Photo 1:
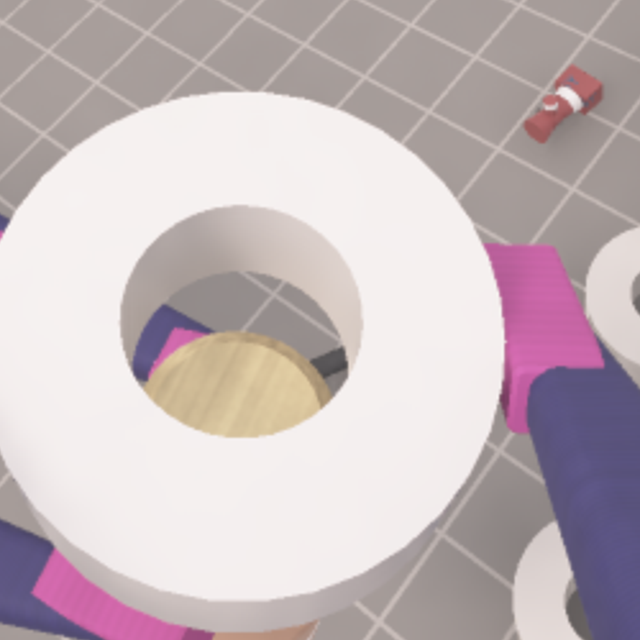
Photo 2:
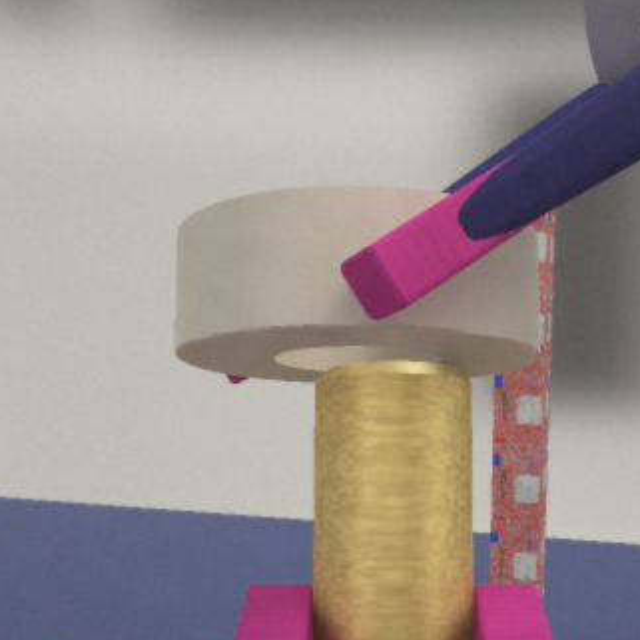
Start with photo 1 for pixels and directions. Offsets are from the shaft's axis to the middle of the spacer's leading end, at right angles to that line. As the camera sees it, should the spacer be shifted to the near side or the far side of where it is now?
the near side
